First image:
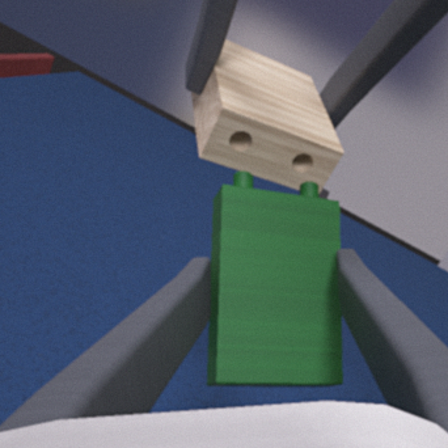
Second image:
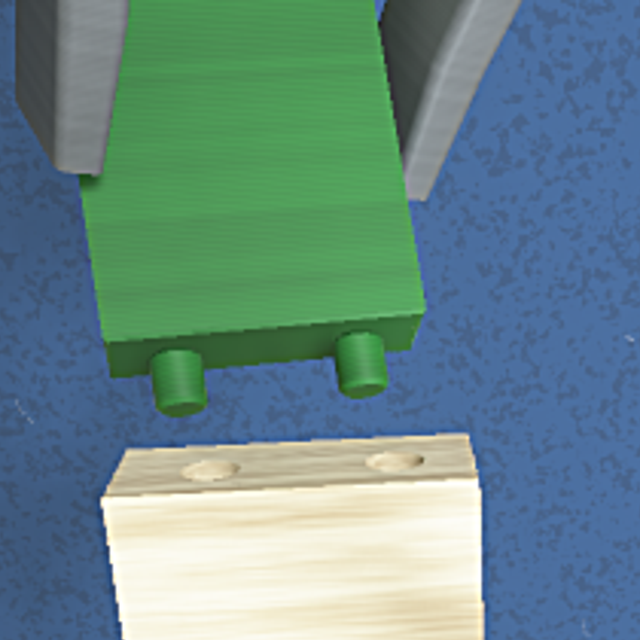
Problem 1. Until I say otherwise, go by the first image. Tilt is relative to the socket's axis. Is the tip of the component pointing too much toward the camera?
Yes

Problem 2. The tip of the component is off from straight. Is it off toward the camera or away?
toward

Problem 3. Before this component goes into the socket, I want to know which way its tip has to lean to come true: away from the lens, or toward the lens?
Away from the lens

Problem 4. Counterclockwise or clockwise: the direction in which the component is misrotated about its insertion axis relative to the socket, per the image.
counterclockwise

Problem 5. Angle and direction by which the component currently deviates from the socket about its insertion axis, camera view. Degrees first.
10° counterclockwise

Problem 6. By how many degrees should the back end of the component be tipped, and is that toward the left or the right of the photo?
15°, toward the right.

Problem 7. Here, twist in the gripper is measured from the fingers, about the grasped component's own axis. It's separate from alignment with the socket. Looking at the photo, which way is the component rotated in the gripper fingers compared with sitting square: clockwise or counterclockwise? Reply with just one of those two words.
clockwise

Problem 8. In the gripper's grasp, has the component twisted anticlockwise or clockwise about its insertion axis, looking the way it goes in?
Clockwise

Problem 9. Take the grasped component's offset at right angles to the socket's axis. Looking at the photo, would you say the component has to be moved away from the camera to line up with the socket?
No

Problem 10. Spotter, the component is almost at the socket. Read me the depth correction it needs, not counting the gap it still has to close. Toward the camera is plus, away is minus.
+5.8 mm

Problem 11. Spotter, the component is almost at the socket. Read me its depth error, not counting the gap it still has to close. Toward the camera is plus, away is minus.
-5.8 mm
